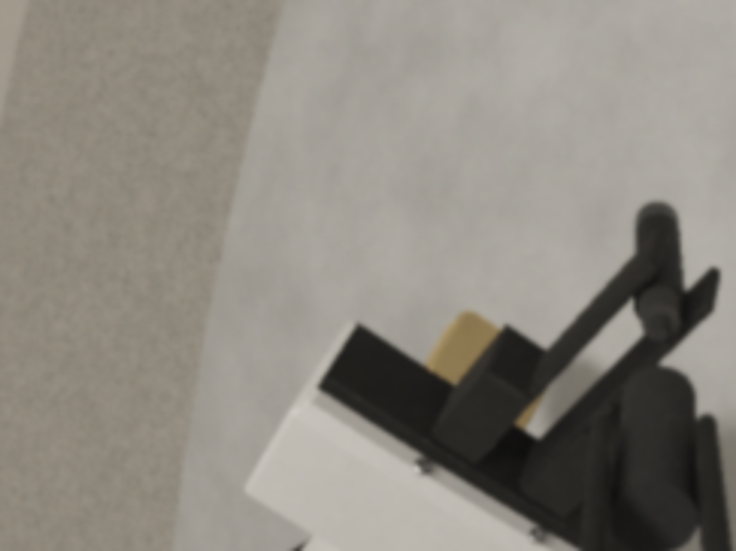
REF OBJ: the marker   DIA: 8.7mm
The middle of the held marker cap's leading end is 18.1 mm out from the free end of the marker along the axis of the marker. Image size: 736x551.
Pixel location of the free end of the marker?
[660, 334]

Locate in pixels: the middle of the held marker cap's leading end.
[660, 397]

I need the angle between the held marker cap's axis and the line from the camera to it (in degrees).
28.7

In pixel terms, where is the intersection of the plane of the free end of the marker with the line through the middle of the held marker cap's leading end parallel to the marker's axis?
[659, 352]

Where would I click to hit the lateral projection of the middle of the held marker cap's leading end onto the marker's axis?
[661, 377]

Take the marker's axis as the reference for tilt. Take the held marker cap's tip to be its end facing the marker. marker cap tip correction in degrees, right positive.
-2.1

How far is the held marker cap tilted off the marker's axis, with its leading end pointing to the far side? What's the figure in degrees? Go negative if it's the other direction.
0.0

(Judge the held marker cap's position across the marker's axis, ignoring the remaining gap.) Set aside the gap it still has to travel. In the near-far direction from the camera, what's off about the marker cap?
It's too far from the camera.

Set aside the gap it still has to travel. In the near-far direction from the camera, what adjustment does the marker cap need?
Move it nearer the camera.
